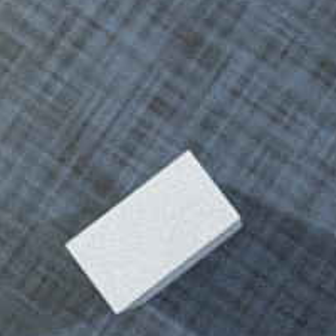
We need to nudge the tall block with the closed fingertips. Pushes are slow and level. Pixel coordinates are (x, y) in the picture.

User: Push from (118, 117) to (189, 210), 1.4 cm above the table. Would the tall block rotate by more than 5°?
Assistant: Yes.
